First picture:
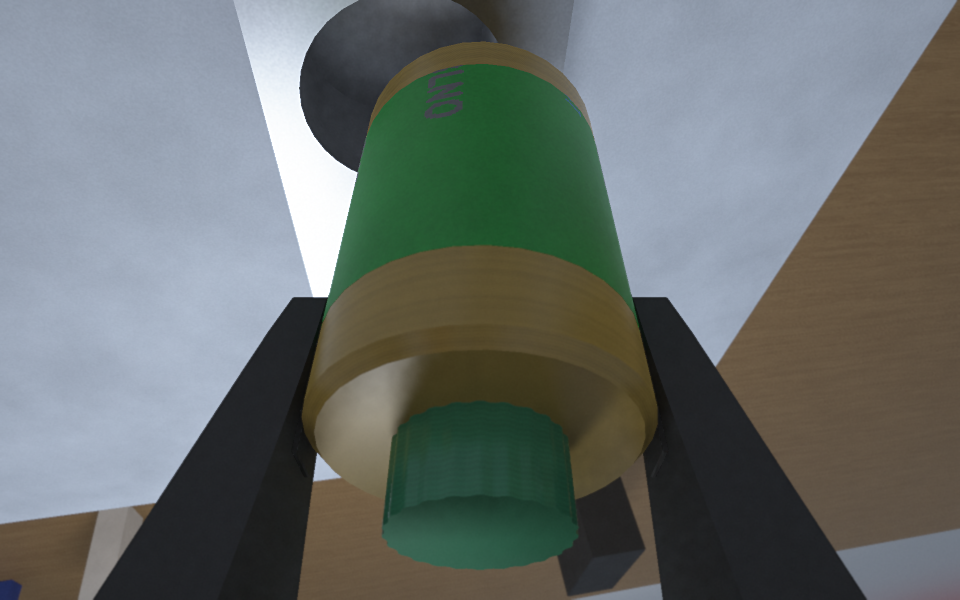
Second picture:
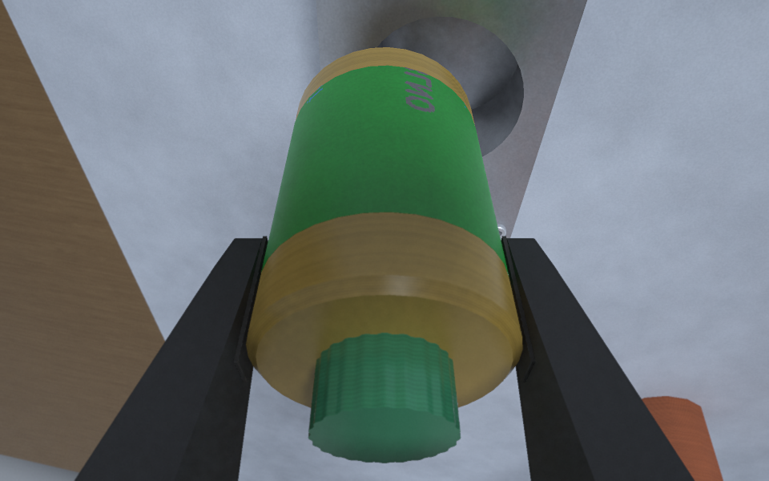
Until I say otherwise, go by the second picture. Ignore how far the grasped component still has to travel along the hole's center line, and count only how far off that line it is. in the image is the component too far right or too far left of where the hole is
too far left
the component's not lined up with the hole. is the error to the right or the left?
to the left
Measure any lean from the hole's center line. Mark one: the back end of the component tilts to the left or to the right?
right
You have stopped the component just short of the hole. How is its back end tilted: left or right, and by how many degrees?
Right, 11°
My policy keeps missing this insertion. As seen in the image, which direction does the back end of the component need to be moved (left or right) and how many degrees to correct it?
Left, 11 degrees
